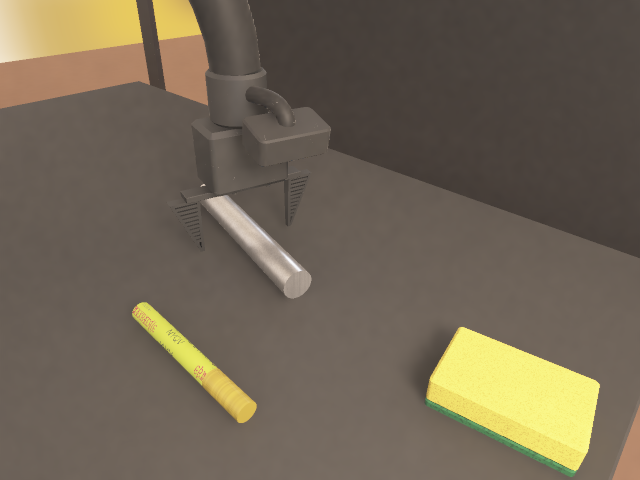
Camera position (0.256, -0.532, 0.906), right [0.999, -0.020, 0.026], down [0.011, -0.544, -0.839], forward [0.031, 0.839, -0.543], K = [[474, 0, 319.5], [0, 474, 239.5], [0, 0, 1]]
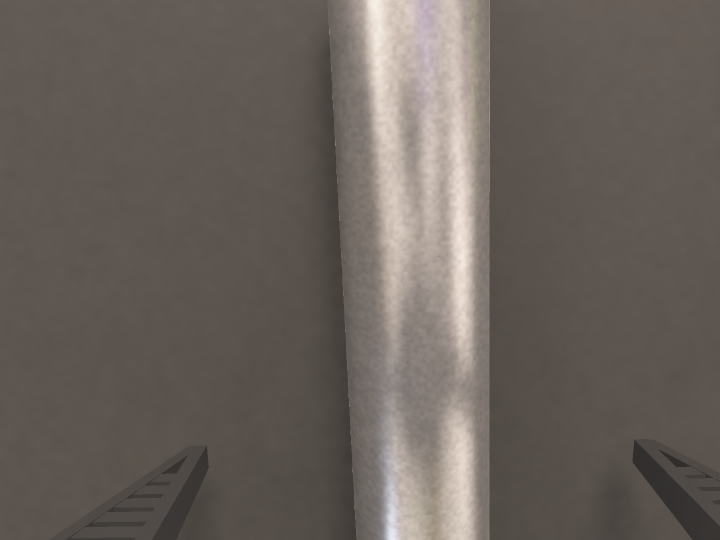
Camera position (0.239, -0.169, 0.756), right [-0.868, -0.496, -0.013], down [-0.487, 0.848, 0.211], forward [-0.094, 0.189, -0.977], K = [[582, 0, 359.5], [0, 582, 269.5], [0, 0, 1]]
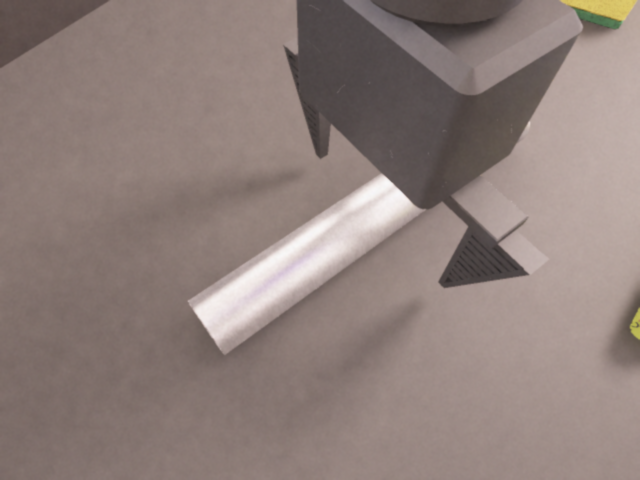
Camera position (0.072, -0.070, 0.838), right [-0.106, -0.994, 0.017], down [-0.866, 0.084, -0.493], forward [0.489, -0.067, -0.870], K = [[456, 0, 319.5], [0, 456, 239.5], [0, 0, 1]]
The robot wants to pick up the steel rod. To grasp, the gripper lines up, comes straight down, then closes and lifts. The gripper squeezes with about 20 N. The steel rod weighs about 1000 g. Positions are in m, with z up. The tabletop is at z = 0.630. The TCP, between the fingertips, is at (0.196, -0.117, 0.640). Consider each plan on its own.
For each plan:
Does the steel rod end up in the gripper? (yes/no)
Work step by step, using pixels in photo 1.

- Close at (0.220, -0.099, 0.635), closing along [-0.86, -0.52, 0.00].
Open fingertips: (231, 244) and (308, 221)
Their height above the table: 0.005 m
Way in: clear.
The fingers overlap it by 0.024 m from their tips.
Width at the pads: 0.028 m
Once gripped, the pads press on it head-on.
Weight: about 1000 g
Center of mass: (246, 232), 0.002 m horizontally from the middle of where it's gripped
The pads can hold that.
Answer: yes

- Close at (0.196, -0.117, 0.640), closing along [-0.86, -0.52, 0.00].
Open fingertips: (204, 249) and (286, 225)
Their height above the table: 0.010 m
Way in: clear.
The fingers overlap it by 0.019 m from their tips.
Width at the pads: 0.028 m
Once gripped, the pads press on it head-on.
Weight: about 1000 g
Center of mass: (246, 232), 0.001 m horizontally from the middle of where it's gripped
The pads can hold that.
Answer: yes

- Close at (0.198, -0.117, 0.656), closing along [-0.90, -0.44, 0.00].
Open fingertips: (203, 233) and (290, 213)
Their height above the table: 0.026 m
Way in: clear.
The fingers overlap it by 0.002 m from their tips.
They meet a corner or a slope.
That's too steep for friction to hold.
Answer: no

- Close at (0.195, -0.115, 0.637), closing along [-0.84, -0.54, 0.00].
Open fingertips: (203, 251) and (284, 225)
Their height above the table: 0.007 m
Way in: clear.
The fingers overlap it by 0.022 m from their tips.
Width at the pads: 0.028 m
Once gripped, the pads press on it head-on.
Weight: about 1000 g
Center of mass: (246, 232), 0.002 m horizontally from the middle of where it's gripped
The pads can hold that.
Answer: yes
